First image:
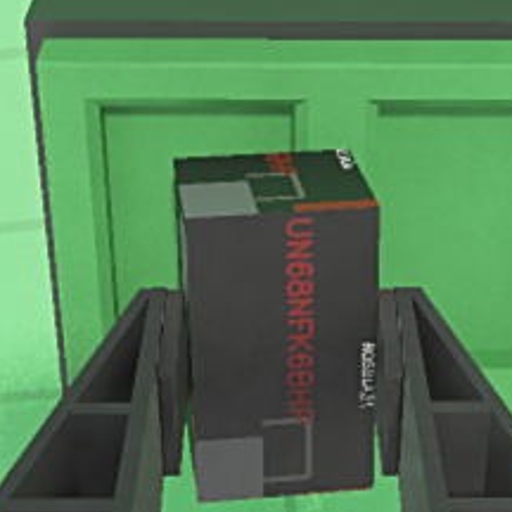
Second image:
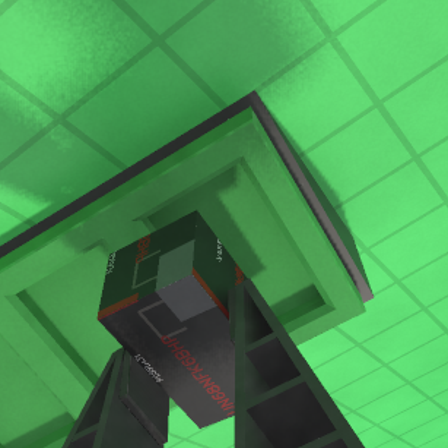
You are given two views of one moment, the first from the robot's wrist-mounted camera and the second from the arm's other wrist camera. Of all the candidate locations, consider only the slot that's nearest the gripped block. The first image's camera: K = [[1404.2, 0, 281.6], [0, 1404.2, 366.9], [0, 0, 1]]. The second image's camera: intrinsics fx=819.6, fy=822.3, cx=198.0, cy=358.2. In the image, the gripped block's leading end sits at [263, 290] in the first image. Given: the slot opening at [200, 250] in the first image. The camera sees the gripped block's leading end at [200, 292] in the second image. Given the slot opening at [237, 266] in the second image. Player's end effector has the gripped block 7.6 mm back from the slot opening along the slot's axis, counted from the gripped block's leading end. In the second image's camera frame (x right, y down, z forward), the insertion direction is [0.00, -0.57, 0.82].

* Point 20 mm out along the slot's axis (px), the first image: [194, 324]
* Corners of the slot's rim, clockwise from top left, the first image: [97, 110], [295, 111], [292, 374], [117, 374]
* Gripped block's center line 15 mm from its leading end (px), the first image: [277, 336]
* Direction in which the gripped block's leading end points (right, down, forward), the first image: [-0.13, -0.46, 0.88]
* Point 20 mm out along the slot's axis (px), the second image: [240, 308]
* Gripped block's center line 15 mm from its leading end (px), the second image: [197, 335]
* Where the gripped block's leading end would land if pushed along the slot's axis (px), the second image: [200, 277]
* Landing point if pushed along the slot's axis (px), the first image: [264, 263]

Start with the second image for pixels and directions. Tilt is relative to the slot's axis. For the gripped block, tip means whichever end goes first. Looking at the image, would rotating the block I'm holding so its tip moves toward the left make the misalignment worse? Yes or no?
No

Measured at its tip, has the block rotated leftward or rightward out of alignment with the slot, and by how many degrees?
Rightward, 3°

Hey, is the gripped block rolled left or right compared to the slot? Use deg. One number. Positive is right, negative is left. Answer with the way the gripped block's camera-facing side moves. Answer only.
0

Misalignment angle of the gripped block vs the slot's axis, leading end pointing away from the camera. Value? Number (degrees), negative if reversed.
-10

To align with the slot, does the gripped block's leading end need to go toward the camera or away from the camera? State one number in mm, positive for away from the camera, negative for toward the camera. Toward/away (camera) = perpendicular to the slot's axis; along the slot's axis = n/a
-2.5

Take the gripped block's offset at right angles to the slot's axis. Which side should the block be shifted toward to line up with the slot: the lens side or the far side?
the lens side

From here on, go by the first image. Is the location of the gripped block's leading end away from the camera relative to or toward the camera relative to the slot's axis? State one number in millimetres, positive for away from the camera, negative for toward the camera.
1.6

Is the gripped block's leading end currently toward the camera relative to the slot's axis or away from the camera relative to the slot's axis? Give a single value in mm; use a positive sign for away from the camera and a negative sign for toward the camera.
1.6
